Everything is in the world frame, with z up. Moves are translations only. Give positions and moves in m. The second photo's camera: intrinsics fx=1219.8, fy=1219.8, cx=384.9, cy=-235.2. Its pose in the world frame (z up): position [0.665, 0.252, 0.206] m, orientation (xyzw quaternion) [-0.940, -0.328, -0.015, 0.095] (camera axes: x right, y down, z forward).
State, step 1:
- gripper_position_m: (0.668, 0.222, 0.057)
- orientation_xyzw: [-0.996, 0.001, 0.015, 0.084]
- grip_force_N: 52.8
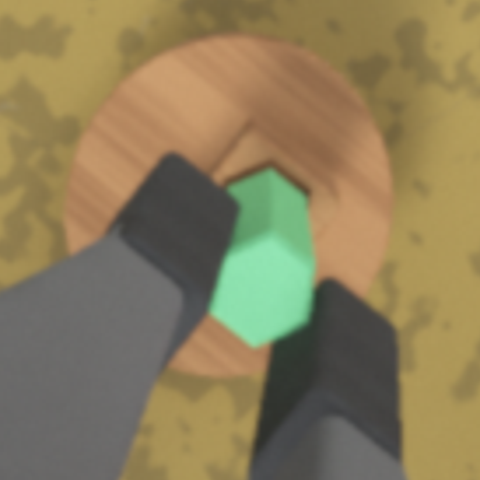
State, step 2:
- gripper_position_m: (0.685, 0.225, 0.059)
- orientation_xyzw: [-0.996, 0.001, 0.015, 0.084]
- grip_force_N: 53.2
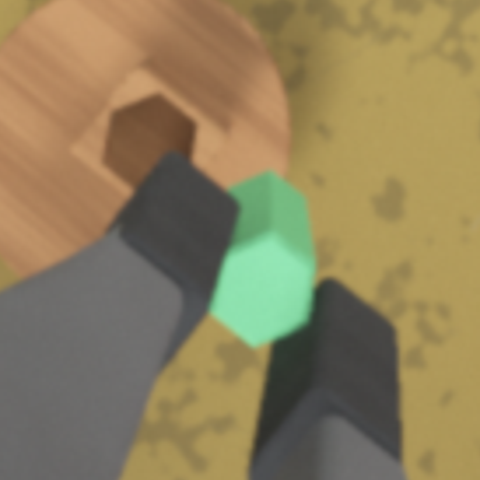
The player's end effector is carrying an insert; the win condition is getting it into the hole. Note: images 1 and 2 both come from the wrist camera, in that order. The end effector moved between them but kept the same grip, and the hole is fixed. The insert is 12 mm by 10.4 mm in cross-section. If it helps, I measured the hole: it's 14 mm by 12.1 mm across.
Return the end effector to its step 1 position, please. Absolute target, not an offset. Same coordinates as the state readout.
(0.668, 0.222, 0.057)

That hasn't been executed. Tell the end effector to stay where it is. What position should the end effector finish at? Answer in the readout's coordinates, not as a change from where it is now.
(0.685, 0.225, 0.059)
